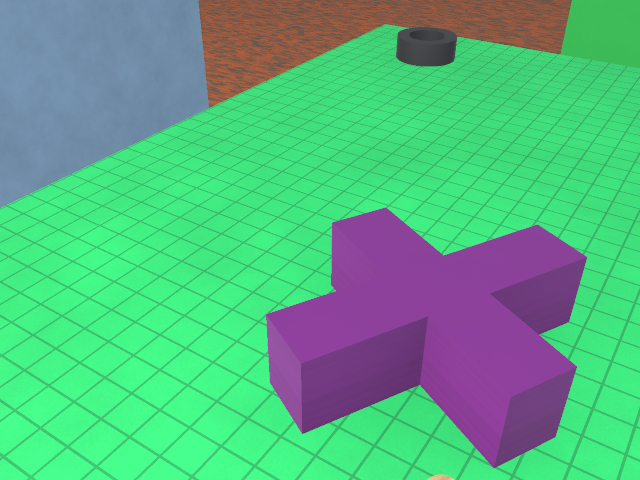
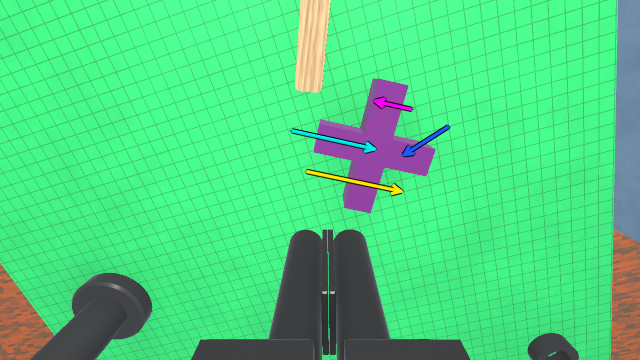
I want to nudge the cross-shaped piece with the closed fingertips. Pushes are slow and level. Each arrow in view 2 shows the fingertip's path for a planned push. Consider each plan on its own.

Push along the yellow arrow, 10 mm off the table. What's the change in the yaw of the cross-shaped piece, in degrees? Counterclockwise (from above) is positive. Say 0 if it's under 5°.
53

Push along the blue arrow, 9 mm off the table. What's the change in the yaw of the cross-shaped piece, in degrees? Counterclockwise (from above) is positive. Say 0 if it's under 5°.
-25
